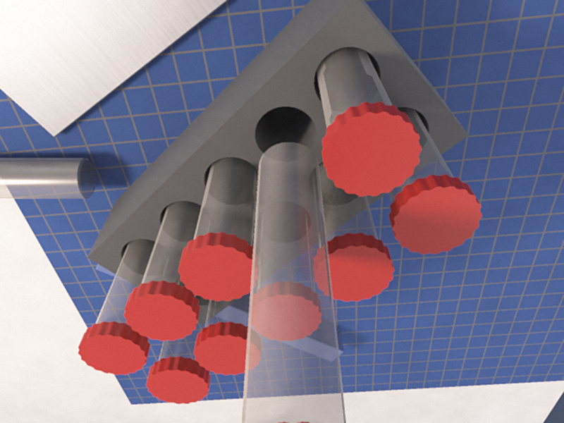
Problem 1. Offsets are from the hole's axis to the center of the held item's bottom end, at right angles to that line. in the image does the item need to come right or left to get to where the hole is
left

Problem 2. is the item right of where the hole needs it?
yes

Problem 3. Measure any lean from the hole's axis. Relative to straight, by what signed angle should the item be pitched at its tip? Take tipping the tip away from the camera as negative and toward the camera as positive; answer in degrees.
-4°

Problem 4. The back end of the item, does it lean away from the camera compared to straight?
Yes

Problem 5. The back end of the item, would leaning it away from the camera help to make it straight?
No

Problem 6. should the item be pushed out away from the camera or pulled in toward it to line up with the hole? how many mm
pushed out away from the camera, 1 mm

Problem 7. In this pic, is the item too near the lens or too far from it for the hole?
Too near

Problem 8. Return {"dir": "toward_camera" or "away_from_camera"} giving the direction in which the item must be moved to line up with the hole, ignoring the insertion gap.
{"dir": "away_from_camera"}
